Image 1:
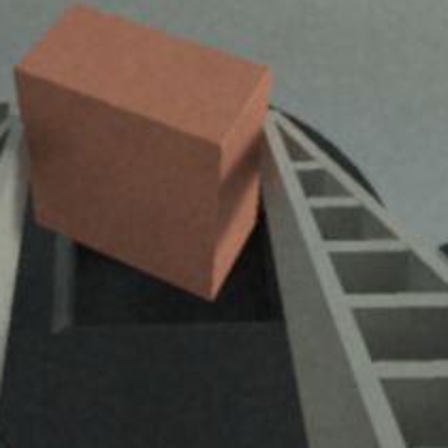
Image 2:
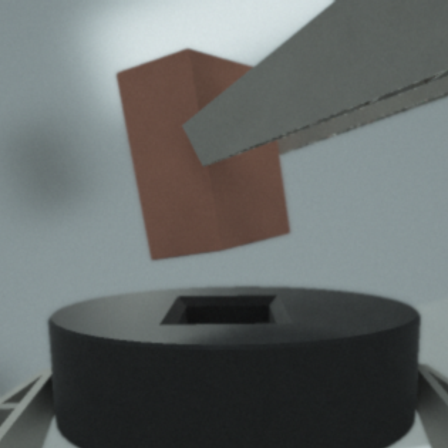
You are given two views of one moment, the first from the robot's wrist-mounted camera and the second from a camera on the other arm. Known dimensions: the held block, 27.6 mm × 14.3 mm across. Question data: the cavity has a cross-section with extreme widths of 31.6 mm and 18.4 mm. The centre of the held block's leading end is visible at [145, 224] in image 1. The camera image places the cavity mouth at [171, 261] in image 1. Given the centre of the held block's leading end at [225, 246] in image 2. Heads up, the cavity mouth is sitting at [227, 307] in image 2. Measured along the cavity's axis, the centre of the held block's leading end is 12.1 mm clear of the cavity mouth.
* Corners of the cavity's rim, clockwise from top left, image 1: [69, 210], [268, 205], [281, 315], [66, 321]
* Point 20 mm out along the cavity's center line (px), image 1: [171, 195]
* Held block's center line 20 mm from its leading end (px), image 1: [143, 129]
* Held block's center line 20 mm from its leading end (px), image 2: [207, 134]
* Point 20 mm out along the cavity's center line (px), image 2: [225, 202]
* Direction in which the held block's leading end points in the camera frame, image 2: [0.16, 0.97, 0.20]
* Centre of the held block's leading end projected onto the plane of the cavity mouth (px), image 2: [226, 310]
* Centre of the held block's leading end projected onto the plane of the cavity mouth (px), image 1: [146, 261]
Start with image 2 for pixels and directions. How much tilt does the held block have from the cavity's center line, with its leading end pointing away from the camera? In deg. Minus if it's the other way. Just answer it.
-1
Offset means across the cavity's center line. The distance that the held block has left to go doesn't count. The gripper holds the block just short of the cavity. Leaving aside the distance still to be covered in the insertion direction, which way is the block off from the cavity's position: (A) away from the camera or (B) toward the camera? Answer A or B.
B
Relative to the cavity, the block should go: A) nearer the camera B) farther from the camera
B
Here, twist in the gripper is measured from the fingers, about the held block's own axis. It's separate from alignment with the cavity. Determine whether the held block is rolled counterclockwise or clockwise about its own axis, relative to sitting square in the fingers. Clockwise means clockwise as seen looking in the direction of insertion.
Clockwise
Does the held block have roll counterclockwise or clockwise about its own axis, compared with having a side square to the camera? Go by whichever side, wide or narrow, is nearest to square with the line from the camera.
Clockwise
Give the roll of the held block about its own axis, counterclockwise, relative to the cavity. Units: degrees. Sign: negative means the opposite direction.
-29
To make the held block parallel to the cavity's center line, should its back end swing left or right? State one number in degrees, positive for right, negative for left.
9
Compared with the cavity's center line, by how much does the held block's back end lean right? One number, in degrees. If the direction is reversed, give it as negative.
-9
